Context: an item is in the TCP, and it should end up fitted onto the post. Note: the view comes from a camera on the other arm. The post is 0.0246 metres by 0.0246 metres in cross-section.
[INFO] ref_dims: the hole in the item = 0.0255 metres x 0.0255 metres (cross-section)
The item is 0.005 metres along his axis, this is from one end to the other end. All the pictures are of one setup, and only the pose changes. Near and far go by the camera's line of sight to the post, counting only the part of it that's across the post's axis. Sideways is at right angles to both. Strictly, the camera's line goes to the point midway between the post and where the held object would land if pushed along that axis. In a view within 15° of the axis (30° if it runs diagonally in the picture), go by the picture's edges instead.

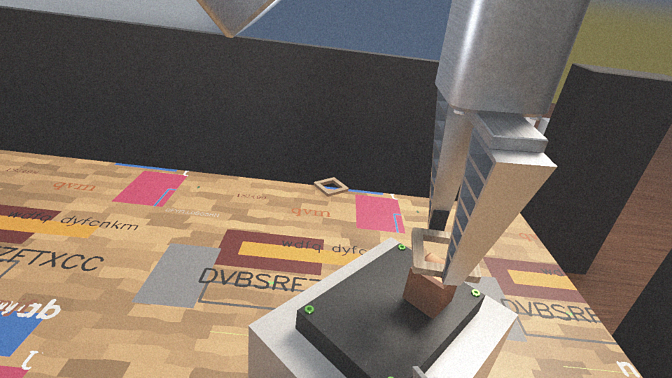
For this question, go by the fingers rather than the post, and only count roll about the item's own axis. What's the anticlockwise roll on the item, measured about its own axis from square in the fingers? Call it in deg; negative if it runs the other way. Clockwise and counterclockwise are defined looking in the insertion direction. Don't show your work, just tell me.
-6.8

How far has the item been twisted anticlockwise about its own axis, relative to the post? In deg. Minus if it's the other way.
35.6

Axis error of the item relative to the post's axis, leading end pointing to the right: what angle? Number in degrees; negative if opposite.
1.3

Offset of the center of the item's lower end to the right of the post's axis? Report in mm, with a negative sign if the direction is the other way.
1

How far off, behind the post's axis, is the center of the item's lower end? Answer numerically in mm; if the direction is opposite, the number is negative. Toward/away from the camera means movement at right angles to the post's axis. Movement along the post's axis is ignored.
-3
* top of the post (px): (437, 267)
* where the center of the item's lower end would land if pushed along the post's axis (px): (438, 270)

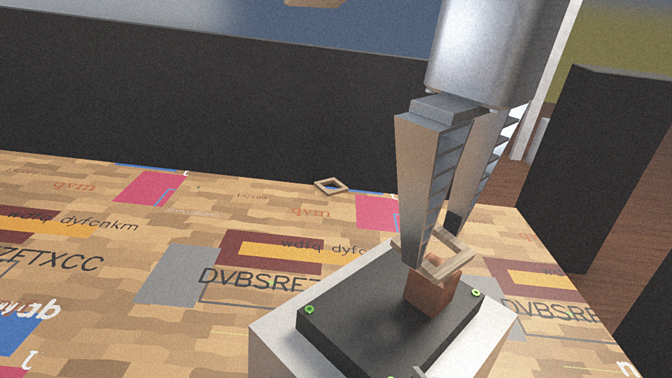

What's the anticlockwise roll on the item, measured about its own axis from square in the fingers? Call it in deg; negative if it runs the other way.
-6.2

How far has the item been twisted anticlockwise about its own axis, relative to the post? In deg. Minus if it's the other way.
-6.5

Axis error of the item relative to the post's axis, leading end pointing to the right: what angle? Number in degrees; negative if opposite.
-3.2

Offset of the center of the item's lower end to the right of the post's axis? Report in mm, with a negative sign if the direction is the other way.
-6
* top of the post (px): (437, 267)
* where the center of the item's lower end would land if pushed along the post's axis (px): (427, 265)

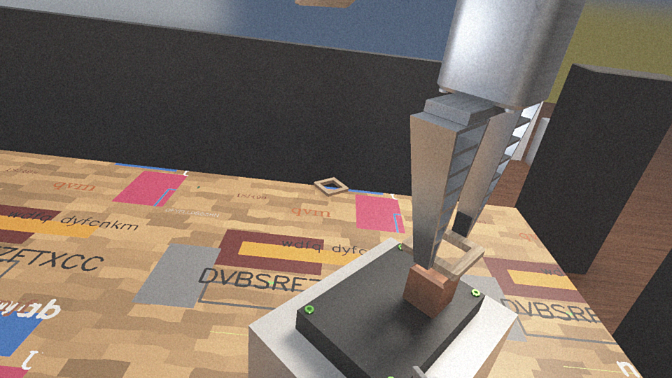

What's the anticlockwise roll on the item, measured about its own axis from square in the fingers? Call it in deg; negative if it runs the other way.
0.0

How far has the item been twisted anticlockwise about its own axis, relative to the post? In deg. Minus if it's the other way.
0.0

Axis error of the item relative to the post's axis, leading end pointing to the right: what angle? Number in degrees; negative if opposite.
0.0

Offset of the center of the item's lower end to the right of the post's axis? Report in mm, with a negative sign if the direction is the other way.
0

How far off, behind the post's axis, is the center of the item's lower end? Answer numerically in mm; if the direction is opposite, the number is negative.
0
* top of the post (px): (437, 267)
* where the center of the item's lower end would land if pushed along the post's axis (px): (437, 267)

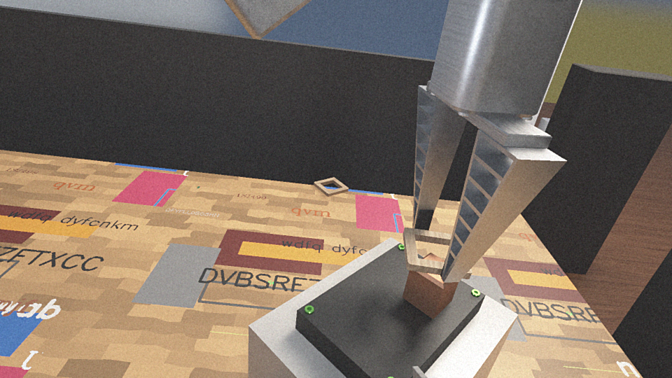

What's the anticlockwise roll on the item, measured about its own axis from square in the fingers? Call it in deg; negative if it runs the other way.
-15.3

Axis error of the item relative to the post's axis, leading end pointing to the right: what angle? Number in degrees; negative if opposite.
0.0

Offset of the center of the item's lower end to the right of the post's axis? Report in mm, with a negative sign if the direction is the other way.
-4

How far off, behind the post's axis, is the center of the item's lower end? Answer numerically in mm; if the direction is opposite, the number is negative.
3
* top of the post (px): (437, 267)
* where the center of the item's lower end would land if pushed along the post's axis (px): (431, 262)

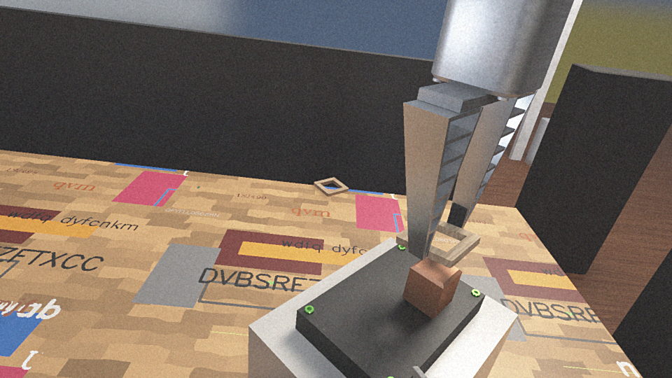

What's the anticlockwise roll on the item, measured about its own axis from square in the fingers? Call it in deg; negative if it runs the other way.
0.0

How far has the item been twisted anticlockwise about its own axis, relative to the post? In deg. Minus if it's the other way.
0.0

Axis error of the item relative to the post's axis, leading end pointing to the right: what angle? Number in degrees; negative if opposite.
7.1

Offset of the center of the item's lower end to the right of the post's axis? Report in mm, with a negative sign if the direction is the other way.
-4

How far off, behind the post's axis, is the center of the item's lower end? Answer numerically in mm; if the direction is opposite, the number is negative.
2
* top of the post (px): (437, 267)
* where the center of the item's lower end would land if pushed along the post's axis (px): (431, 263)

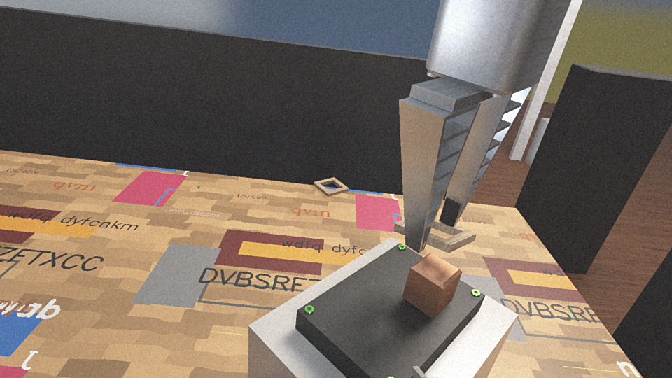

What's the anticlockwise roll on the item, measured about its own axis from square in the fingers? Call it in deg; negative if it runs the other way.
1.5

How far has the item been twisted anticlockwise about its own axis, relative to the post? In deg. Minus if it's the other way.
0.0

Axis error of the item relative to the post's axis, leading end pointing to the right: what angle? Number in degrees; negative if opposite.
4.2

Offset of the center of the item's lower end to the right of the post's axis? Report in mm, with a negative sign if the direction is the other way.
-7

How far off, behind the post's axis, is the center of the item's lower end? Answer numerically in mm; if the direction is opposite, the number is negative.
3
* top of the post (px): (437, 267)
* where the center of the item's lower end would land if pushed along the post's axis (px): (426, 260)

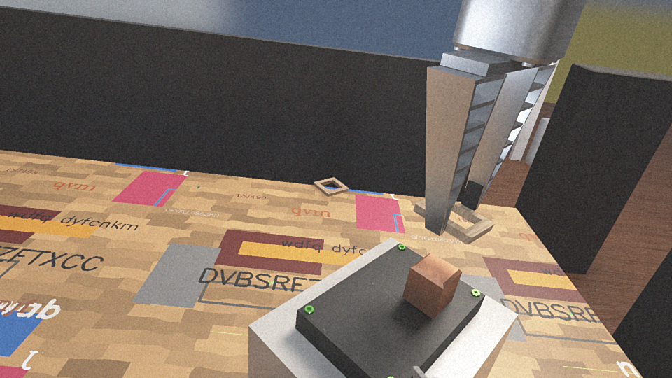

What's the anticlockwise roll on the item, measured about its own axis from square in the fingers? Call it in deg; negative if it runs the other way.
-0.3

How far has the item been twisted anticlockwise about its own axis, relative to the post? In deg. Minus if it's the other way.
0.0

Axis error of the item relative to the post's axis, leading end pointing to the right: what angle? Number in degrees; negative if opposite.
-7.1

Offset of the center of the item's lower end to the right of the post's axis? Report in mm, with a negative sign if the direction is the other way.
0

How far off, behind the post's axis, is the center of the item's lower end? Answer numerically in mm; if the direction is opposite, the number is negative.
9
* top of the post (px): (437, 267)
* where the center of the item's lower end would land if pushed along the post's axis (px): (440, 259)

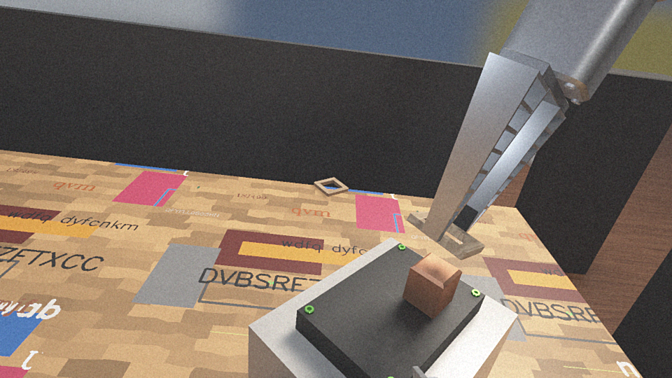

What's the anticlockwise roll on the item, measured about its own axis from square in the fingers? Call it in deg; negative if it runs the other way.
0.0

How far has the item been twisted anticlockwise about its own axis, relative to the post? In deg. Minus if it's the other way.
0.0

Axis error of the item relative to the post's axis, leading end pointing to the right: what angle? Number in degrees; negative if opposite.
-13.7

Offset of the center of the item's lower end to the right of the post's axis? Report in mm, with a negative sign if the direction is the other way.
-1

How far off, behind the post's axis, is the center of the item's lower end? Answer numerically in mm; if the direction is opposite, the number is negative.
-4
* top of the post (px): (437, 267)
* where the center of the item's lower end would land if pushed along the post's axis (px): (433, 270)
